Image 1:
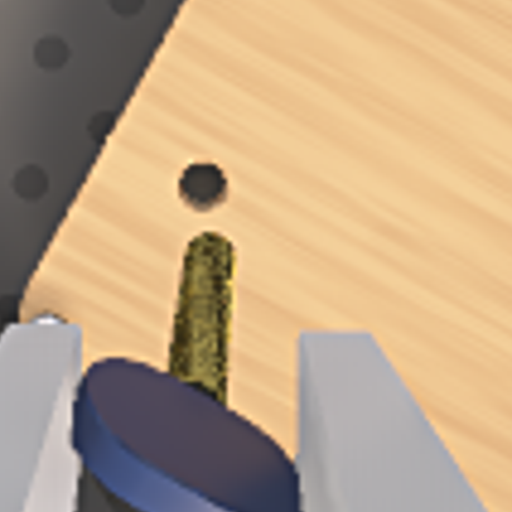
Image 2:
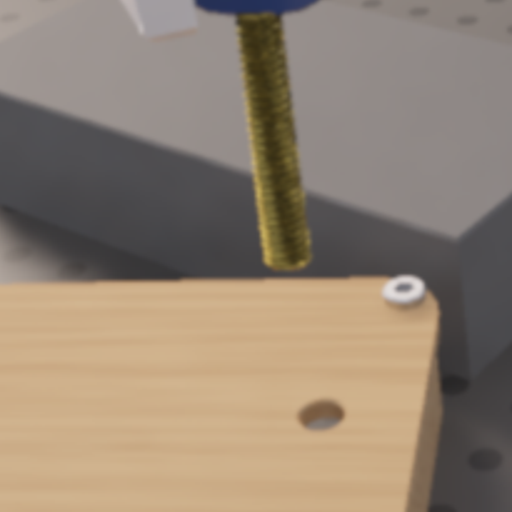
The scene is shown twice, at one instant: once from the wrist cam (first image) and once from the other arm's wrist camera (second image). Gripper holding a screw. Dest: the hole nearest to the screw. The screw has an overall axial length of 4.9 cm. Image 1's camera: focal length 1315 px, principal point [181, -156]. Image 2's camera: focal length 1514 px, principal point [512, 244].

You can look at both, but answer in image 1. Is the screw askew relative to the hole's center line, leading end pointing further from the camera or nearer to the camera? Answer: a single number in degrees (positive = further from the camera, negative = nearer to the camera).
-4
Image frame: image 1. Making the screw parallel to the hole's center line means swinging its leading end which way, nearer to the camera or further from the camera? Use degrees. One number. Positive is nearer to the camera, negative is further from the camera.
-4
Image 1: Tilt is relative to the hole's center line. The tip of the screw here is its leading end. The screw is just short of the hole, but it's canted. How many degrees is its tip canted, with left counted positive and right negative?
-3°
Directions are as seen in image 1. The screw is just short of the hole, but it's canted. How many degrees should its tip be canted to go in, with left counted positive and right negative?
+3°
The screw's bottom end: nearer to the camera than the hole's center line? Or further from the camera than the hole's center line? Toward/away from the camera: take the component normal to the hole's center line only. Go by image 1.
Further
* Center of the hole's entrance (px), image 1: [202, 185]
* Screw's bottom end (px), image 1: [210, 255]
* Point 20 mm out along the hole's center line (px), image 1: [203, 231]
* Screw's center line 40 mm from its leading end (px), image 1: [188, 444]
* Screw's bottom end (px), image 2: [288, 260]
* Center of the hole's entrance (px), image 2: [322, 414]
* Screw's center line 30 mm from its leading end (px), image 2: [261, 42]
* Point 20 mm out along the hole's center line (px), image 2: [303, 296]
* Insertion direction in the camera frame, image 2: [0.06, 0.84, 0.54]
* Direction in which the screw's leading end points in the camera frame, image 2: [0.04, 0.88, 0.46]
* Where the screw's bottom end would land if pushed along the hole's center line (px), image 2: [313, 411]
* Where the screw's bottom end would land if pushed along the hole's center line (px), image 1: [208, 194]
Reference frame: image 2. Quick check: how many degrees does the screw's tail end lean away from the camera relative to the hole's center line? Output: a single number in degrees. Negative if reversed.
5
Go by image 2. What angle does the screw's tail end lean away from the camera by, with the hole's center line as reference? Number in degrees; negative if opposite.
5
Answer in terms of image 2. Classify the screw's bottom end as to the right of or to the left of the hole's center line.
Left
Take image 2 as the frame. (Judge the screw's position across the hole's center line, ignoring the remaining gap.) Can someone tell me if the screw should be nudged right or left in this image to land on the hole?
It should be nudged right.
